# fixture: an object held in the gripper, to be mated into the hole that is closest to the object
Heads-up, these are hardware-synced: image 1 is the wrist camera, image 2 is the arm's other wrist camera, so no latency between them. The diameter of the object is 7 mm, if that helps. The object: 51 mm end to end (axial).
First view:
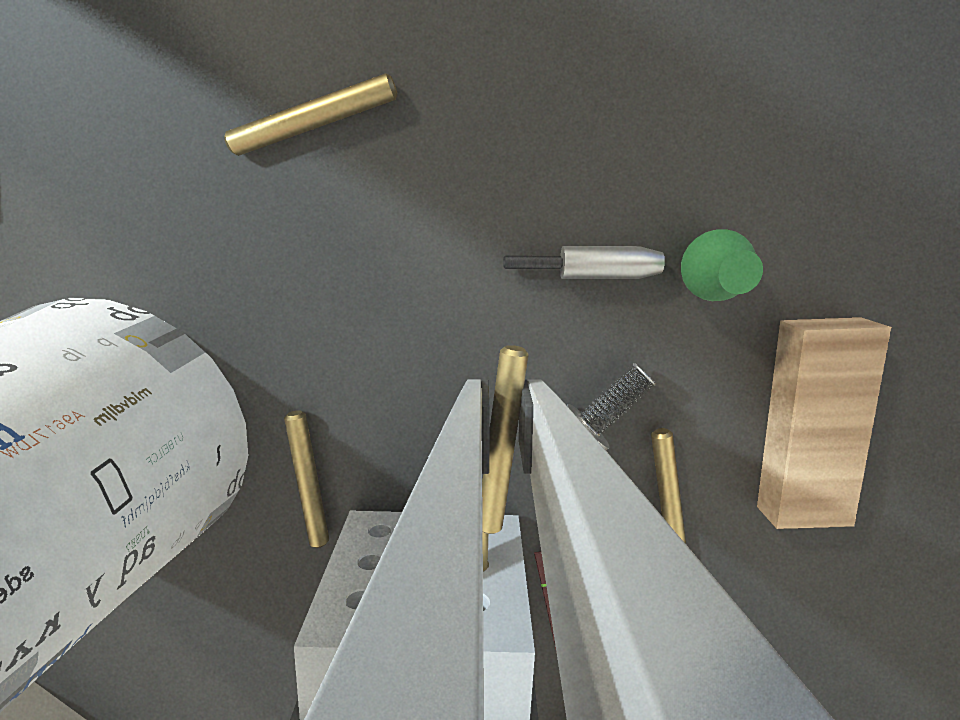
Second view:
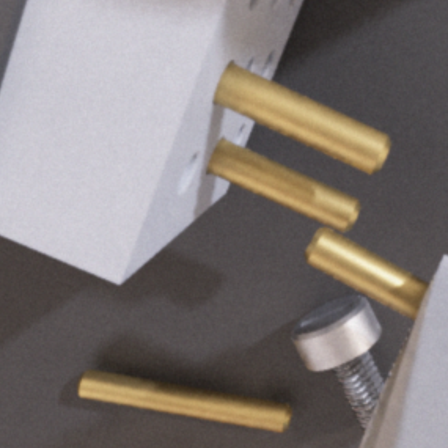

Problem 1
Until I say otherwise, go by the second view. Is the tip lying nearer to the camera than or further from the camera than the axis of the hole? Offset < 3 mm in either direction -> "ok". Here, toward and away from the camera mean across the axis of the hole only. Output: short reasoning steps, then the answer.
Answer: The second view: tip at (310, 241), hole at (188, 172)
The first view: tip at (489, 528), hole at (475, 602)
Let g be the gap along the axis, d the offset away from the second view's camera, and s the offset downward in the second view
s ≈ 2.3 mm
In the second view it looks 22.8 mm out along the axis: 0.98 g + 0.19 d = 22.8
In the first view it looks 18.1 mm out along the axis: 0.76 g + 0.62 d - 0.2 s = 18.1
Solving: g = 22.9 mm, d = 1.9 mm
Answer: ok

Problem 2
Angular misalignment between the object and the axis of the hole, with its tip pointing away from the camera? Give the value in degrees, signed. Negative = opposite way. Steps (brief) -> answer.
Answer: If it were straight, the object would be seen about 89° from end-on
It's seen about 90° from end-on
Its tail end leans 90 - 89 = 1° further from the camera, so its tip points nearer to the camera
Answer: -1

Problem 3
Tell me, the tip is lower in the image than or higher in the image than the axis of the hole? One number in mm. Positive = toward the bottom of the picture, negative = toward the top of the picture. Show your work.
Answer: Tip at (310, 241), hole at (188, 172)
Gap along the axis ≈ 22.8 mm
Pushed straight in, it lands at (185, 186)
Its miss has a component of 14.0 px toward the bottom of the picture
Scale that way ≈ 6.0 px/mm
Offset = 14.0 / 6.0 = 2.3 mm
Answer: 2.3

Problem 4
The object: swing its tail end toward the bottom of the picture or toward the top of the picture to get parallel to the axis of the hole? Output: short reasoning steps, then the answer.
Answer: Tip at (310, 241)
20 mm back along its center line: (411, 296)
If it were straight, that would be at (416, 288)
The difference has a component of 9.3 px toward the bottom of the picture
At about 5.71 px/mm, that's 9.3 / 5.71 = 1.6 mm
Its tail end leans asin(1.6 / 20) = 5° that way, so its tip points toward the top of the picture
Answer: Up
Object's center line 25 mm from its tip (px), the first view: (501, 444)
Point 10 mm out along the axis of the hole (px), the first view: (476, 571)
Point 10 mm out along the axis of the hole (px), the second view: (245, 197)
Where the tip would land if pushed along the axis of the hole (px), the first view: (486, 598)
